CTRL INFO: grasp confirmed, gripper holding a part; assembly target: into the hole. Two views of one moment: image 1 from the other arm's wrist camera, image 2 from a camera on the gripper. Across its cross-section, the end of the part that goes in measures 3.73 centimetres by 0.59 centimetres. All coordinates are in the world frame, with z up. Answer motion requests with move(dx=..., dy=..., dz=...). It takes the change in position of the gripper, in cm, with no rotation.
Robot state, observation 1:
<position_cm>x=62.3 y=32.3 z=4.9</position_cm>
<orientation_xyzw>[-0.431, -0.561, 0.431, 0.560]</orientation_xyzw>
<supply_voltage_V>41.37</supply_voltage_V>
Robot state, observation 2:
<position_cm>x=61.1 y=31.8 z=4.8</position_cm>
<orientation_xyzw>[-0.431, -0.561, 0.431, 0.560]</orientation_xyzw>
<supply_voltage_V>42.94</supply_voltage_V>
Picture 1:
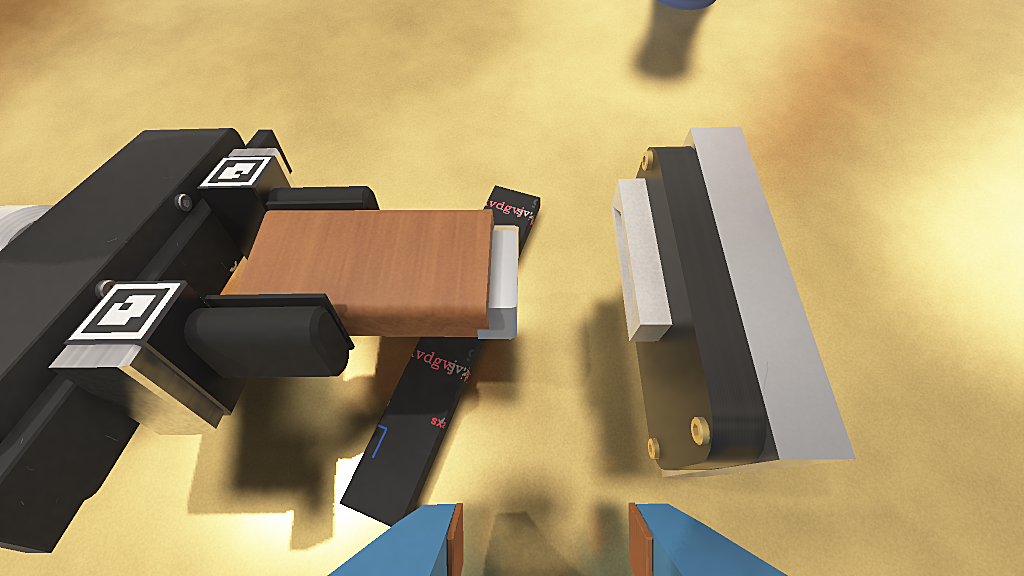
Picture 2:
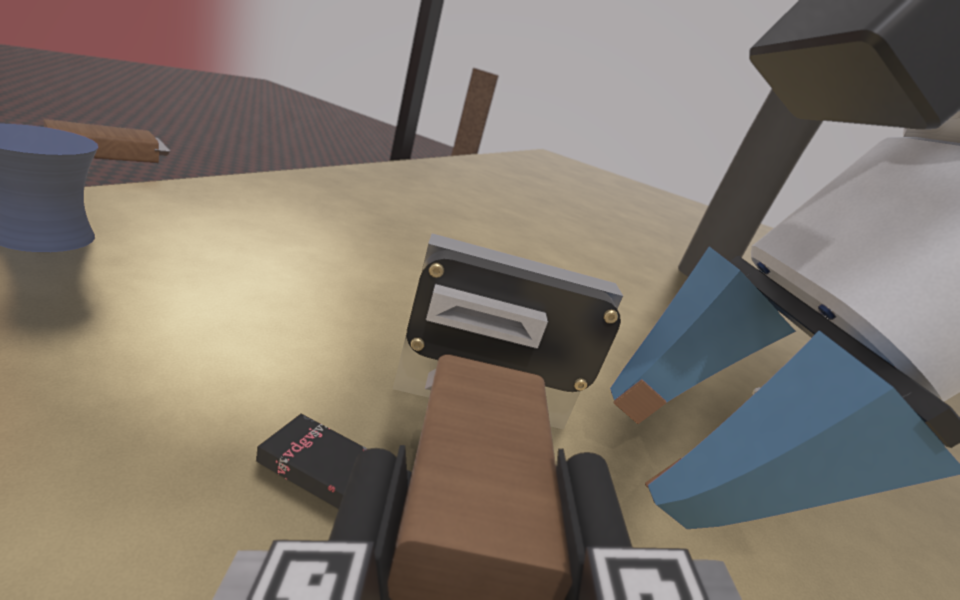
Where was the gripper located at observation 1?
x=62.3 y=32.3 z=4.9
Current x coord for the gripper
61.1 cm
